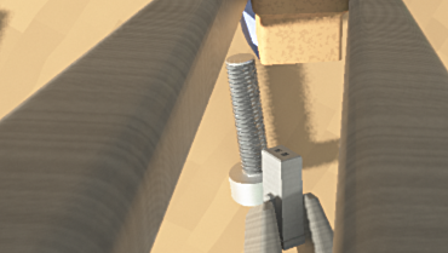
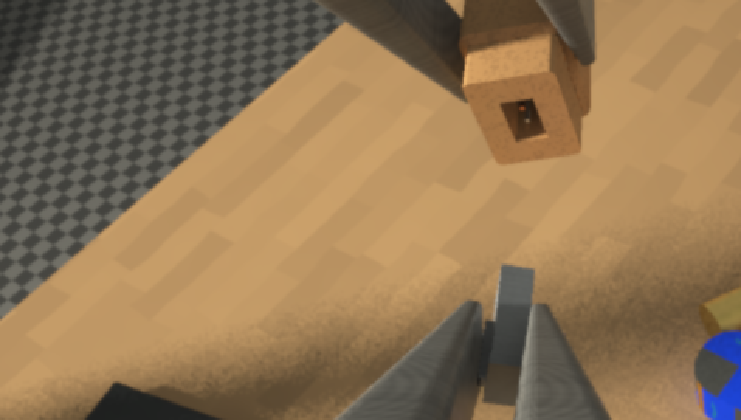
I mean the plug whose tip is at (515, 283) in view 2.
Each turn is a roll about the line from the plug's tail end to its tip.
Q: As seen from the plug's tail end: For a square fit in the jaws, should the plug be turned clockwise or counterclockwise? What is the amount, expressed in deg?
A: 8° counterclockwise
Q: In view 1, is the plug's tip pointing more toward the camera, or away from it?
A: toward
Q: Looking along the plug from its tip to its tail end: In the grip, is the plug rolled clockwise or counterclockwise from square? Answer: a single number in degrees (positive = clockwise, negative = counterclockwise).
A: -8
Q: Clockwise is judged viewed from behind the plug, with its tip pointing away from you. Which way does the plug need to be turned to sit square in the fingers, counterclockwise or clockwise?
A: counterclockwise
